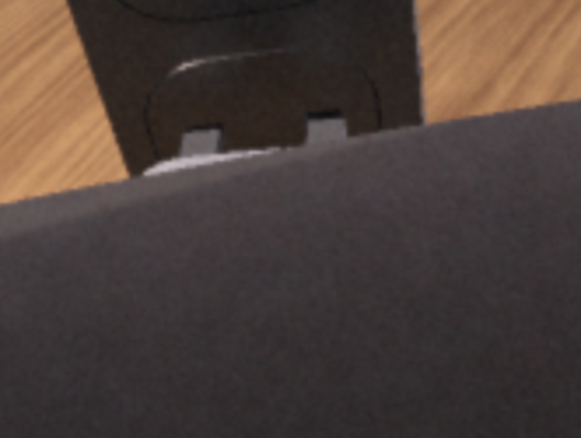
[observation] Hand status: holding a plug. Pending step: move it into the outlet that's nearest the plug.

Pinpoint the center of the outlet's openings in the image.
(264, 127)
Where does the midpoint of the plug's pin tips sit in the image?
(265, 132)
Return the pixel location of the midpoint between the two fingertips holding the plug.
(250, 277)
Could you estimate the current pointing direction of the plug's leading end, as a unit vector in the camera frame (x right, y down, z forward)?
[0.04, -0.74, 0.67]
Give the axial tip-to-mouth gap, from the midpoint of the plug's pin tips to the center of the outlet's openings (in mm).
7.8
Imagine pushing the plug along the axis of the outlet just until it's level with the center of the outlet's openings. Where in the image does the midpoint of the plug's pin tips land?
(265, 104)
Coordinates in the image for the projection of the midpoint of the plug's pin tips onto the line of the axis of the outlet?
(263, 156)
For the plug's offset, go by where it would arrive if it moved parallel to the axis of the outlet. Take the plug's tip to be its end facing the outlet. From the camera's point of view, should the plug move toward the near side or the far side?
Toward the far side.
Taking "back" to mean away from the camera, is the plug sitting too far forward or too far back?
too far forward
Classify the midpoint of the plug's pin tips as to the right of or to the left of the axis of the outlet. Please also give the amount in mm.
0.2 mm right
